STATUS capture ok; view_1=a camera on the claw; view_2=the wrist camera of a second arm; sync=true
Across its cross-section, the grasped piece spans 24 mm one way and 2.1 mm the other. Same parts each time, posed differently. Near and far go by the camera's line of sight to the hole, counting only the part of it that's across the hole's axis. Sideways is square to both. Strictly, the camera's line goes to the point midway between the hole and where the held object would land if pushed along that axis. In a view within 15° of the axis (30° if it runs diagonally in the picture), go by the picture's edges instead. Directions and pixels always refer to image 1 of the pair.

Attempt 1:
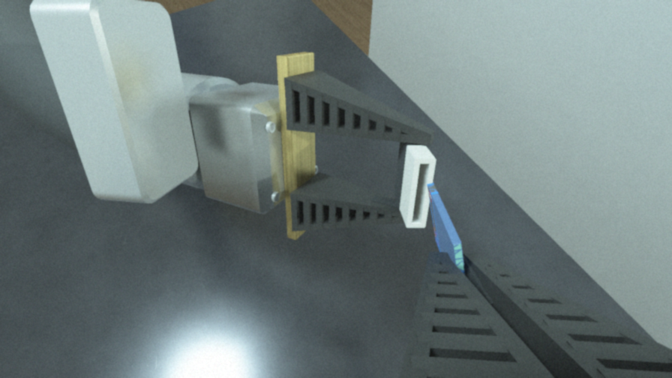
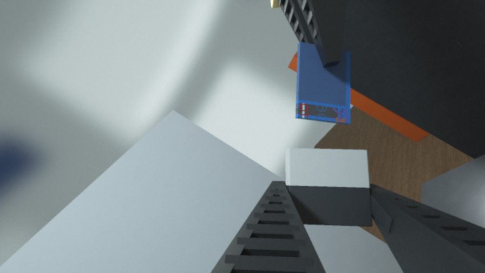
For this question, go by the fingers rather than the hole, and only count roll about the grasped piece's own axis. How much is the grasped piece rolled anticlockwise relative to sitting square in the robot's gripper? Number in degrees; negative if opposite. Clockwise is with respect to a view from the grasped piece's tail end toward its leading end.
16
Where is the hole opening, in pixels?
(420, 194)
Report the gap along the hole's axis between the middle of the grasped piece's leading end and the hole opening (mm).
12.2 mm

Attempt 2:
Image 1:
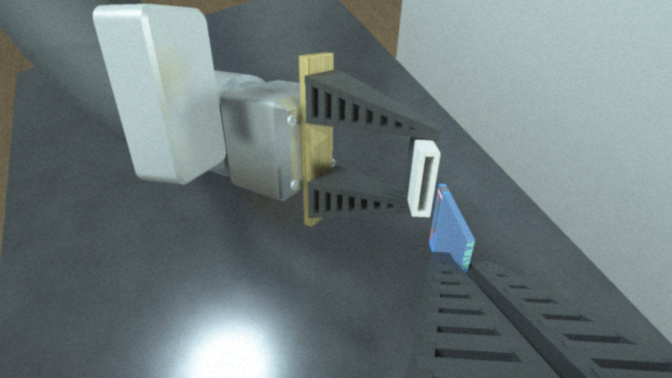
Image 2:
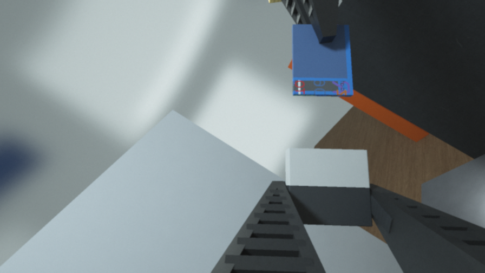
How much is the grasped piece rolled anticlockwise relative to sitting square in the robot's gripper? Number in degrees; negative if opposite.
0
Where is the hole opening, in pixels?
(425, 185)
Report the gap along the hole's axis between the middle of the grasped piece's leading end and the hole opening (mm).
22.6 mm

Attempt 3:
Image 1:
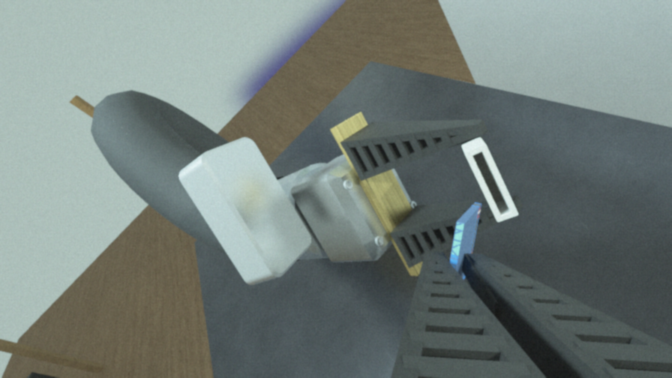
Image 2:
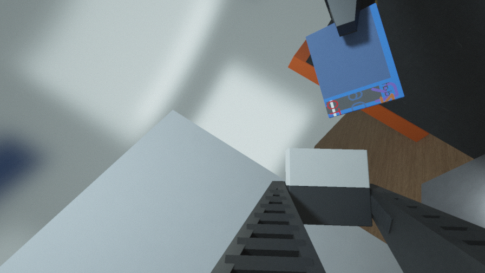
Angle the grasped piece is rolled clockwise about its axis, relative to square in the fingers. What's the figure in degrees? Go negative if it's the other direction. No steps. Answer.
4
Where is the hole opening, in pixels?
(491, 184)
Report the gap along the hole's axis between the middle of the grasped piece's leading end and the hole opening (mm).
13.2 mm

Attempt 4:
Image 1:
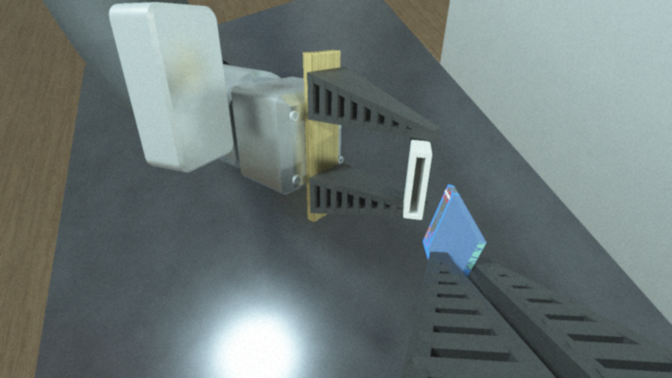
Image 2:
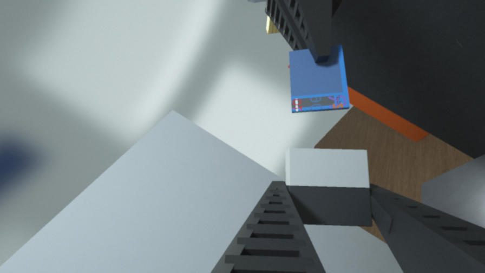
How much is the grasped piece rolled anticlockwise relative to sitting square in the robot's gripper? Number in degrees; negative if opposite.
-13
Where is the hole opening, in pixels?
(416, 187)
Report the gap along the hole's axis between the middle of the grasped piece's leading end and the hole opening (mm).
18.4 mm
